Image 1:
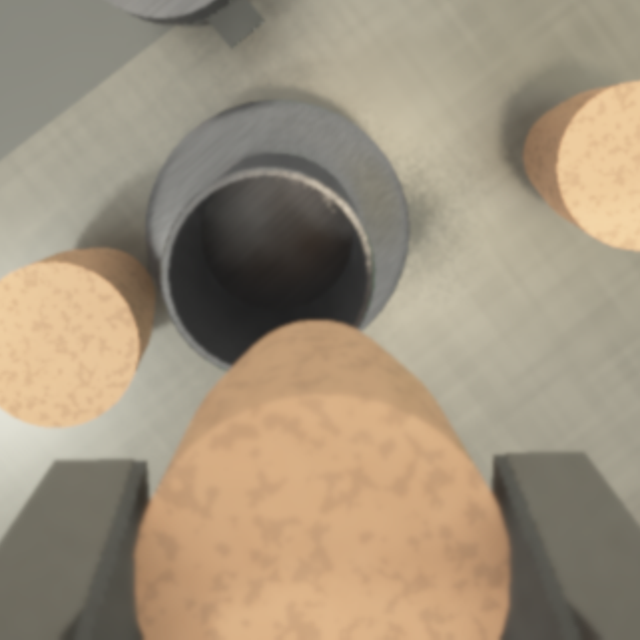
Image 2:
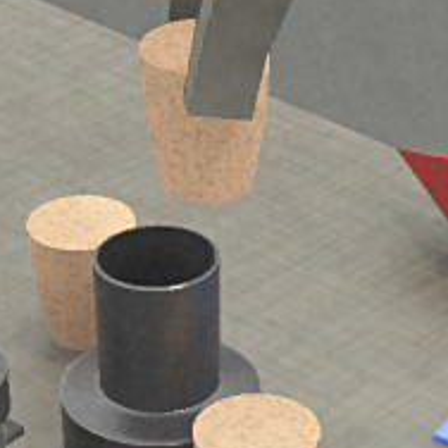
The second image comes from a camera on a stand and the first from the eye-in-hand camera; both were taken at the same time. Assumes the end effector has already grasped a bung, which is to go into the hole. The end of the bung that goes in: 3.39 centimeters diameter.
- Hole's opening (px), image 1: (267, 275)
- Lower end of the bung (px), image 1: (316, 408)
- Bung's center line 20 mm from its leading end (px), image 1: (319, 471)
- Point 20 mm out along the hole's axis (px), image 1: (261, 304)
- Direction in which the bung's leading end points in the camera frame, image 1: [-0.02, -0.07, 1.00]
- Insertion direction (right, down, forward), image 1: [-0.02, -0.07, 1.00]
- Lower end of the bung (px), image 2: (206, 181)
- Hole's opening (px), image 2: (155, 255)
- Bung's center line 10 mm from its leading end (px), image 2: (206, 149)
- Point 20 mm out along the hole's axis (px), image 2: (154, 194)
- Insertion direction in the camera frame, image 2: [0.02, 0.78, 0.62]
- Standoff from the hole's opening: 18.3 mm
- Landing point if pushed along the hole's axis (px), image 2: (207, 237)
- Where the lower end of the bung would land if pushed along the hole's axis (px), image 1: (315, 367)
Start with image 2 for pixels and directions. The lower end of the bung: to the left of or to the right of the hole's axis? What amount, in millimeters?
15.1 mm right
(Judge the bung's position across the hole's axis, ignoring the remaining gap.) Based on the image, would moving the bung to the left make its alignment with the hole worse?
No
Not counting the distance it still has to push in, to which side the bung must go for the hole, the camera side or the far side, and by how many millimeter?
To the camera side, 10.0 mm.
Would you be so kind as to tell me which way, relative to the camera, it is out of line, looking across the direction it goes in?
Away from the camera
